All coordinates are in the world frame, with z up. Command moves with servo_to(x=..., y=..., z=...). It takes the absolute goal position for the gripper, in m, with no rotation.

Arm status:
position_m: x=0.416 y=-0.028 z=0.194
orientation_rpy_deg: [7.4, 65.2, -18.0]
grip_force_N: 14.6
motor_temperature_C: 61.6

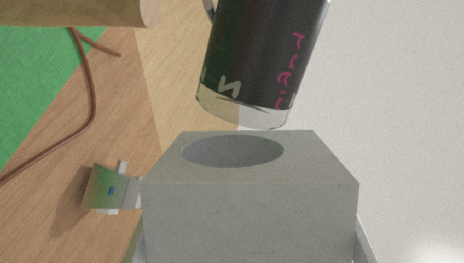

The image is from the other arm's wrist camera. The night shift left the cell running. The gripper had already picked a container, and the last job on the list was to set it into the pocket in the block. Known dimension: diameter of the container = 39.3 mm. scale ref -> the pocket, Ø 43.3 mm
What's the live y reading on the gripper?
-0.028 m
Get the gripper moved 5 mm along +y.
servo_to(x=0.416, y=-0.023, z=0.194)
